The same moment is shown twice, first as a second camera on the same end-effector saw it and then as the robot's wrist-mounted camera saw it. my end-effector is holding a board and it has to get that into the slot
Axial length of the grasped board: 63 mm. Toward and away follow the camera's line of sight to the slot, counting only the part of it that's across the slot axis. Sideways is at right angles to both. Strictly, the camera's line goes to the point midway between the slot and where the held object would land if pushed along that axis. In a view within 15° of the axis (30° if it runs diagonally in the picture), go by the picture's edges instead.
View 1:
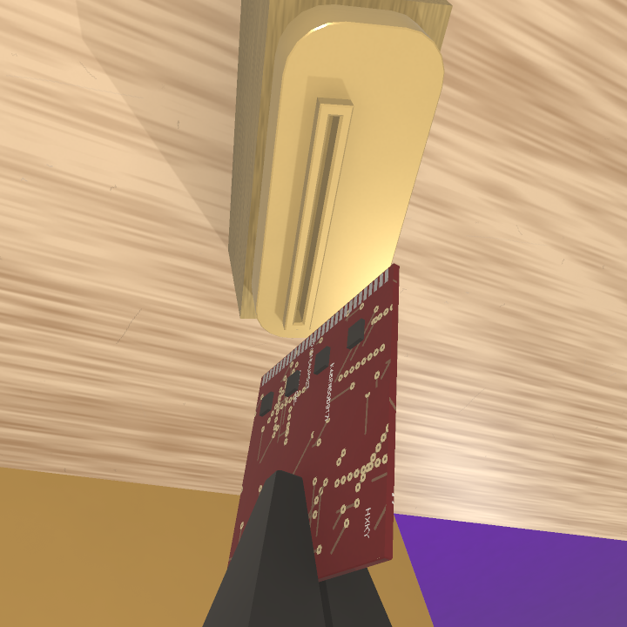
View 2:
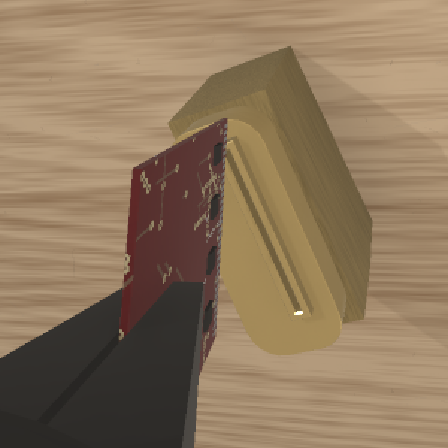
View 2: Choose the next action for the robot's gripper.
Tilt the board's rear end 19° away from the camera, pivoting on its leading end. Turn it 23° counterclockwise, as seen from its rear end. Move the board 14 mm right and 10 mm away from the camera. Then push it straight in.
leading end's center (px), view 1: [321, 328]
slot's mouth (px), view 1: [314, 234]
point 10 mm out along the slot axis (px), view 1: [322, 257]
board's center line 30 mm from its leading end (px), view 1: [308, 435]
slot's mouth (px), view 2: [262, 233]
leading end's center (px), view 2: [219, 224]
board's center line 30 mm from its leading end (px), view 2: [186, 271]
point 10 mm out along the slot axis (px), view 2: [252, 254]
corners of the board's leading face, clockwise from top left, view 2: [222, 121], [228, 121], [216, 332], [210, 332]
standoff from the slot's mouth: 17 mm
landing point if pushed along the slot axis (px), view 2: [240, 190]
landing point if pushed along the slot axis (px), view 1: [308, 285]
